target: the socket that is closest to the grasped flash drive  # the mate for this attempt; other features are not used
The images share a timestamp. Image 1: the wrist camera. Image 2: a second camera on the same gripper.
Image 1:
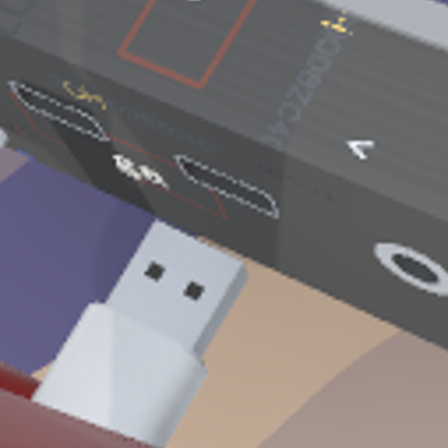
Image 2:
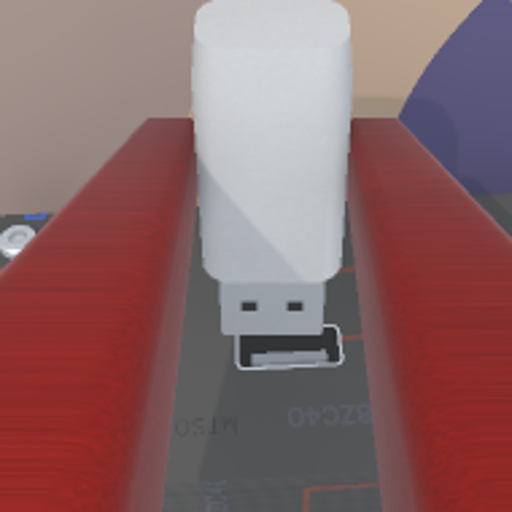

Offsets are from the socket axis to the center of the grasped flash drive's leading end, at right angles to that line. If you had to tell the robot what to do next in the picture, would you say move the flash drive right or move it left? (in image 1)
I'd say move it left.
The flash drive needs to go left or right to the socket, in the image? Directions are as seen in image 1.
Left
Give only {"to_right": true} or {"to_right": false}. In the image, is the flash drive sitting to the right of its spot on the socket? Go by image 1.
{"to_right": true}
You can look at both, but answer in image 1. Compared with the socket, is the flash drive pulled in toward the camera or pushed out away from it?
Pulled in
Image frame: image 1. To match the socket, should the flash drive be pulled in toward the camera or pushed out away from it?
Pushed out
